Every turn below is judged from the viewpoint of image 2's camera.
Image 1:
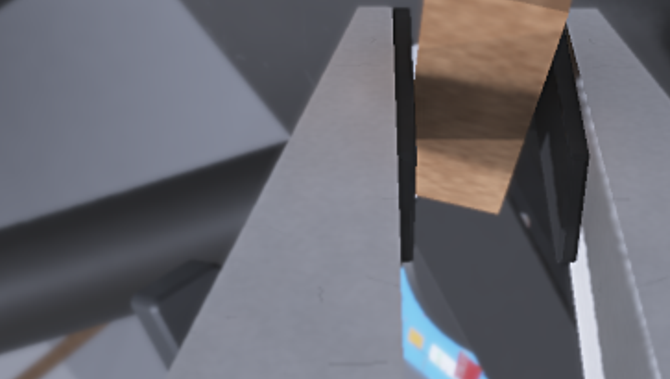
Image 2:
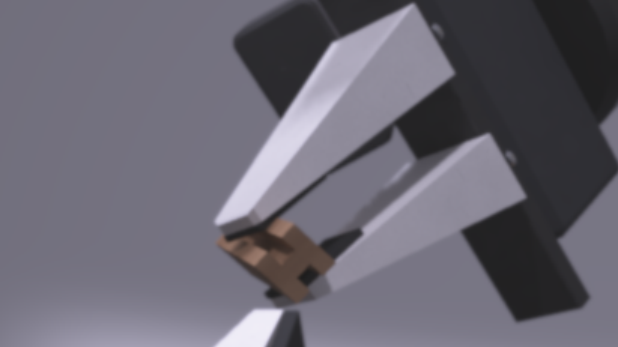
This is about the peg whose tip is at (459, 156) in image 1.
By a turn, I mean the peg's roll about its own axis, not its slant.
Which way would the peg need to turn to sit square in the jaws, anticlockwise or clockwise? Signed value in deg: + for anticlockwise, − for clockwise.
-13
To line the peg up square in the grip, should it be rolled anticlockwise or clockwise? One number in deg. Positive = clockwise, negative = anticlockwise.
13
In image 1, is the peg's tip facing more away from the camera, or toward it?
away
